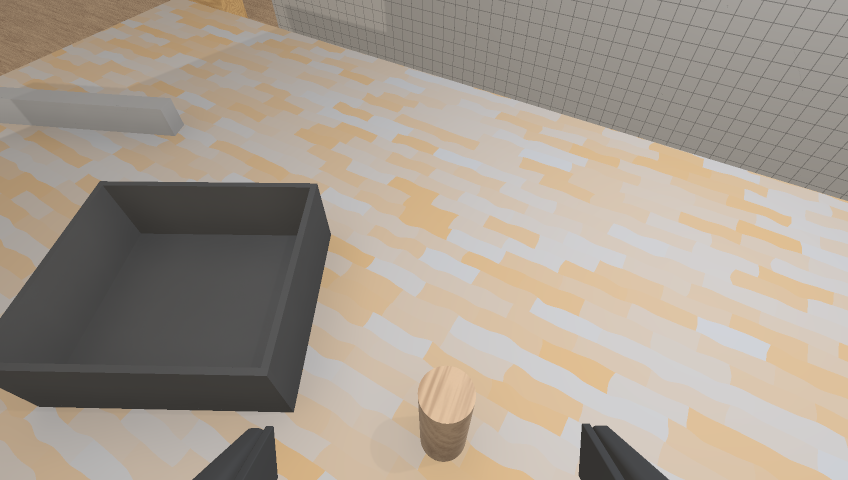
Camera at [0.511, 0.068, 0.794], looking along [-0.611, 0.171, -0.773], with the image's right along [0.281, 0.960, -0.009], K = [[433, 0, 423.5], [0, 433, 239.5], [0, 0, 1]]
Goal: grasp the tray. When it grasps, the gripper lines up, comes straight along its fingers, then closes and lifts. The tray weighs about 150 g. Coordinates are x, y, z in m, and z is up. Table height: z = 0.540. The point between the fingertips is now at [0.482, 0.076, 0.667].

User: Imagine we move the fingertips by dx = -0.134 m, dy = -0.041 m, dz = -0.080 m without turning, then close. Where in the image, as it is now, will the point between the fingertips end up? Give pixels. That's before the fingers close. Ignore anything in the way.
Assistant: [296, 269]

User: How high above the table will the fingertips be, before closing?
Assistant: 0.048 m

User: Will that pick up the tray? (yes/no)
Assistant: yes

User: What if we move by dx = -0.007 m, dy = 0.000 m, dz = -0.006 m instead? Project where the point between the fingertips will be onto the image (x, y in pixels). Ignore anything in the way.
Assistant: [421, 432]

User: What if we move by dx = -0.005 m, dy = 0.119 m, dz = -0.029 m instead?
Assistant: [727, 361]

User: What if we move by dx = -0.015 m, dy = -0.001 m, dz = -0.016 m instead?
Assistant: [412, 416]

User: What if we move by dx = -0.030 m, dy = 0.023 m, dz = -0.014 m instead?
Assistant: [467, 350]
